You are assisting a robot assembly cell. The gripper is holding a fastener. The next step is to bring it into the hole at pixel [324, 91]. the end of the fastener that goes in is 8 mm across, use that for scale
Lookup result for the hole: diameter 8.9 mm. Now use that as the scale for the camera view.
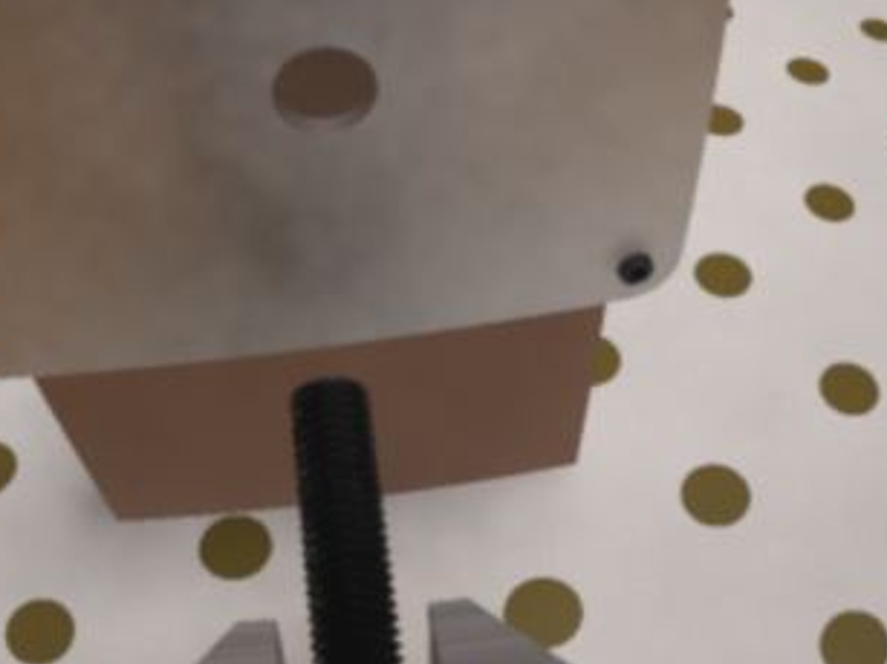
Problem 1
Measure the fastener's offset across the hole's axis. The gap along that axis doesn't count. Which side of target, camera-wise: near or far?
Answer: Far.
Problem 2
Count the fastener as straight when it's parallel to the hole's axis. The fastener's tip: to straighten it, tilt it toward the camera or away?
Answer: Away, by 5°.
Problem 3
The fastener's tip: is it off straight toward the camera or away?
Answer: Toward, by 5°.
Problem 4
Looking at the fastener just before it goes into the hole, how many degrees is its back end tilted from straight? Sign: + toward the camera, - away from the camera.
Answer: -5°
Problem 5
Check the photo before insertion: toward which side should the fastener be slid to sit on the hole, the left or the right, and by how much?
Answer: The right, 3 mm
